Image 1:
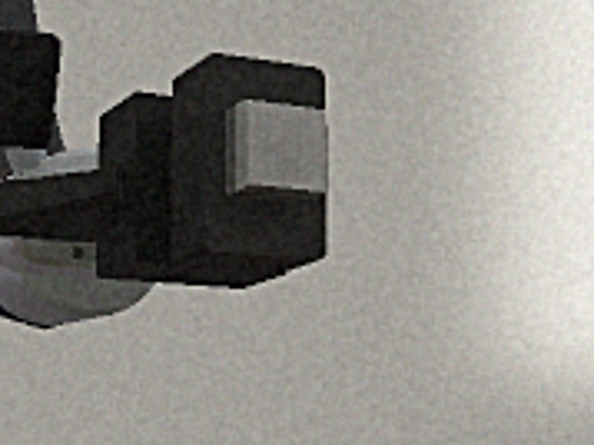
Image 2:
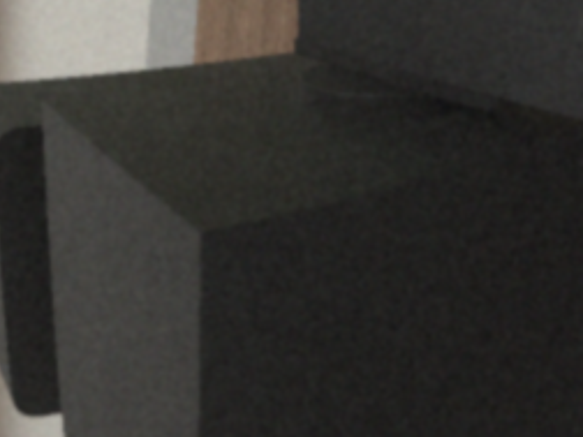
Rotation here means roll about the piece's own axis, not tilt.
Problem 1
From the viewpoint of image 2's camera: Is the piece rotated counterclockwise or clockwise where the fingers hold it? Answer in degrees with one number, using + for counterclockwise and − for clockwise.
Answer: 0
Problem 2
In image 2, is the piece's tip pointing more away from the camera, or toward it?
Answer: Away
